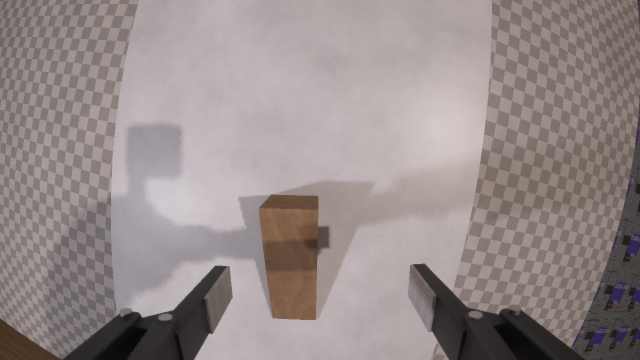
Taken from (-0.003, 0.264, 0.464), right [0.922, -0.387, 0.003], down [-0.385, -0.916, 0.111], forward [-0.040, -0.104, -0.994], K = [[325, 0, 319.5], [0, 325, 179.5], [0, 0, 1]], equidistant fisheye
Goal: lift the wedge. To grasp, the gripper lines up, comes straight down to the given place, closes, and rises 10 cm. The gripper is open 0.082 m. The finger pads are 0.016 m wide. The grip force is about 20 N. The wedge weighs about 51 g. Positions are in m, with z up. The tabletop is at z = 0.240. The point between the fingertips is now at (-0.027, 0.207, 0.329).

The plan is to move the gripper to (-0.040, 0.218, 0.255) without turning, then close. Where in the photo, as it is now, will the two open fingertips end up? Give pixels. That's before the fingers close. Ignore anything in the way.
(235, 228) and (356, 228)

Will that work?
Yes.

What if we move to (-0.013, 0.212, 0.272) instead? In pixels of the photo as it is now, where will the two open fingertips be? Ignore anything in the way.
(271, 230) and (403, 228)

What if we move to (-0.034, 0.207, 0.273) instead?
(243, 249) and (374, 248)

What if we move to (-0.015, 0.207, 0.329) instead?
(252, 274) and (430, 270)

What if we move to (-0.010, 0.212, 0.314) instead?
(263, 249) and (427, 245)

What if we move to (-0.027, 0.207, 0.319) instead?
(236, 274) and (403, 272)

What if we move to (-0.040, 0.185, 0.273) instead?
(250, 282) and (378, 281)
